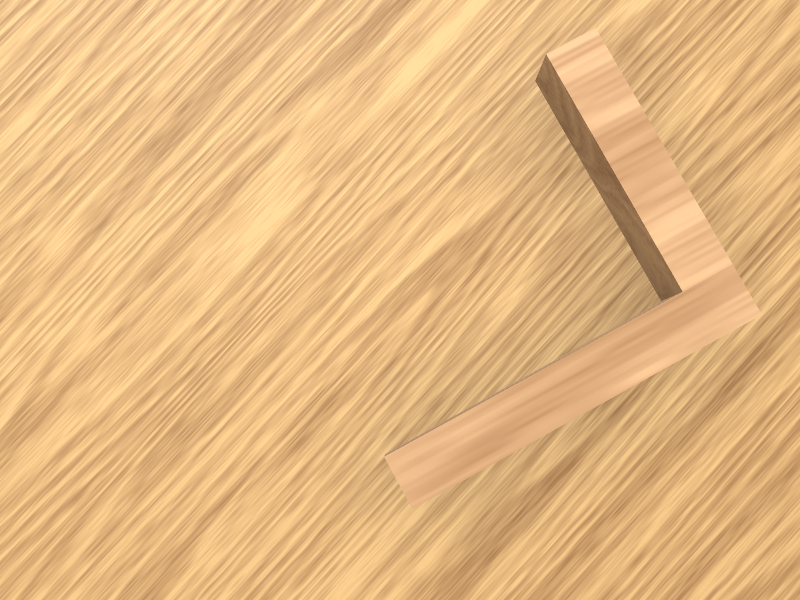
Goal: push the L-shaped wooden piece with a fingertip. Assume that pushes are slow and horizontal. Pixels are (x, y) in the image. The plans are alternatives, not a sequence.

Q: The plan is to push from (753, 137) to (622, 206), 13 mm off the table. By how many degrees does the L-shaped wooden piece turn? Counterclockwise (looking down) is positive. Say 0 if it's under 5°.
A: 11

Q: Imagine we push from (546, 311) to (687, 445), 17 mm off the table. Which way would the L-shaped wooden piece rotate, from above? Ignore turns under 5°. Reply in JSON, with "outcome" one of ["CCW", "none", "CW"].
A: {"outcome": "CCW"}

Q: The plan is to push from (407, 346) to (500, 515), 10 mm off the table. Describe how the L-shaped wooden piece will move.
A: It slides, and turns counterclockwise by about 25° (seen from above).
